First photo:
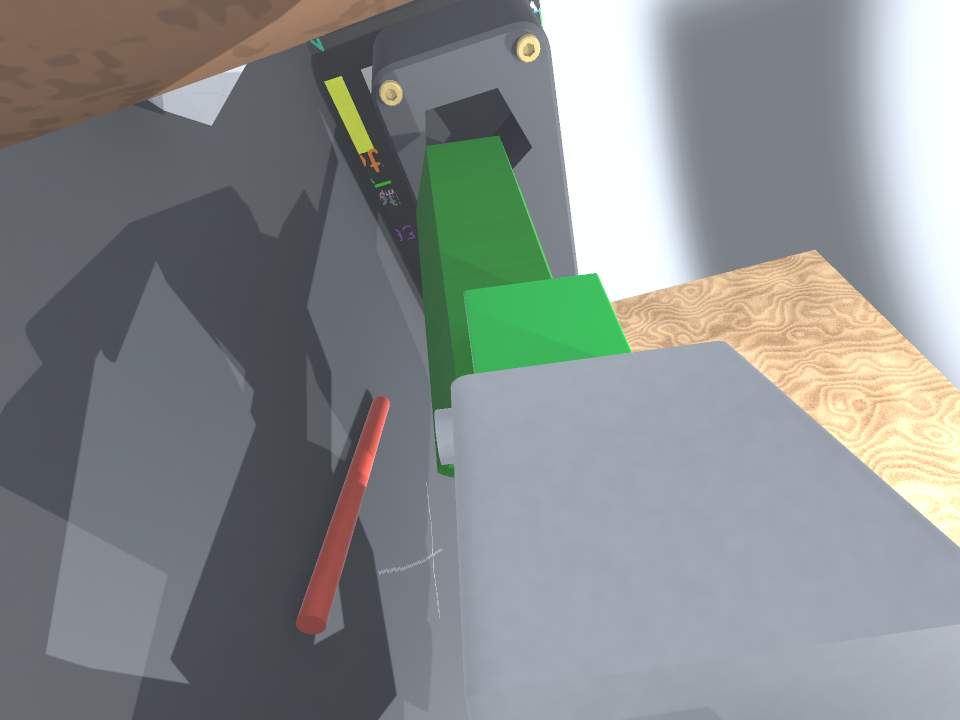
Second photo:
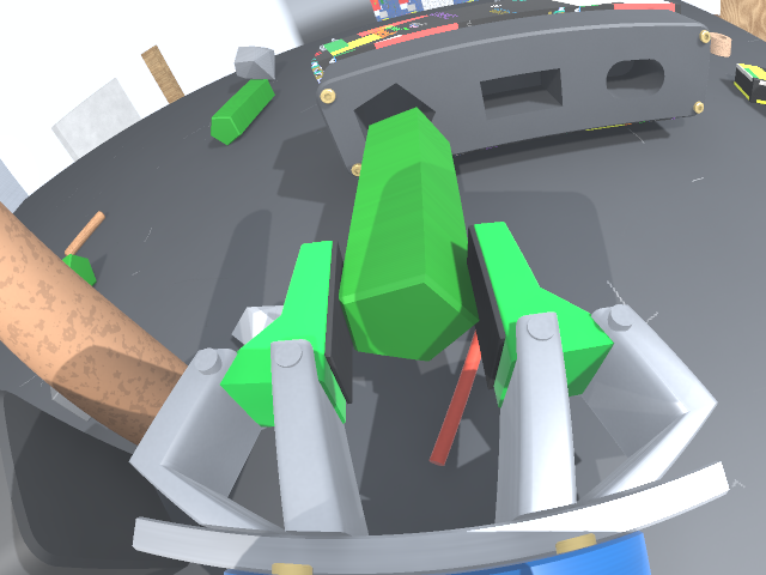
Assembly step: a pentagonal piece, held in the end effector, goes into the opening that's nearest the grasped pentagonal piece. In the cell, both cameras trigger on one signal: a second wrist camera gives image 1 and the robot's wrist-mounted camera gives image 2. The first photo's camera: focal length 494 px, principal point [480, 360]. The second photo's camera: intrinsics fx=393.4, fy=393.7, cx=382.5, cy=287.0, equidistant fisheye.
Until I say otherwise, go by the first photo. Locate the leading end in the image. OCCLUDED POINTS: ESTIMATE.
[467, 185]

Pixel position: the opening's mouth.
[474, 147]

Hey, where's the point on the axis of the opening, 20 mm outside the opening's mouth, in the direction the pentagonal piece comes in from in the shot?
[483, 188]

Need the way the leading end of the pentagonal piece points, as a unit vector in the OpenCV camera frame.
[-0.13, -0.73, 0.67]

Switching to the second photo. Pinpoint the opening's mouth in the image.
[394, 122]

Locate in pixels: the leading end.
[406, 143]

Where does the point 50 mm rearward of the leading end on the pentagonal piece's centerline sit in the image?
[406, 231]

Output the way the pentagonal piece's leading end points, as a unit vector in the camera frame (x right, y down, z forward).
[0.05, -0.74, 0.67]

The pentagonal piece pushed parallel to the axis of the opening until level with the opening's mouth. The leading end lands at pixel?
[404, 129]

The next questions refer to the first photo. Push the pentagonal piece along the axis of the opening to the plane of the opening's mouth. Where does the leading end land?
[462, 160]

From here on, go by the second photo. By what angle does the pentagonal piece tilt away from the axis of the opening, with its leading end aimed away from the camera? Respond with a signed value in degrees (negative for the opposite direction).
1.1

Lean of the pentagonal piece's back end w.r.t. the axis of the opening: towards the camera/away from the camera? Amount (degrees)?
towards, 1.1°

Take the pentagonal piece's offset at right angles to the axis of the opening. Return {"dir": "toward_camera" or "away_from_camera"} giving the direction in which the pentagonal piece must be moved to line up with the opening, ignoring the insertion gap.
{"dir": "toward_camera"}

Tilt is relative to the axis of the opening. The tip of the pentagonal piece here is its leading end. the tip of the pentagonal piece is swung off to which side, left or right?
right

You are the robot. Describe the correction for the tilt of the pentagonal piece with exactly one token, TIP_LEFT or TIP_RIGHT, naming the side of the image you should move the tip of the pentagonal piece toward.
TIP_LEFT

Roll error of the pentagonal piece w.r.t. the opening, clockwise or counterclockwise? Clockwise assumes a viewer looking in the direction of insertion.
clockwise
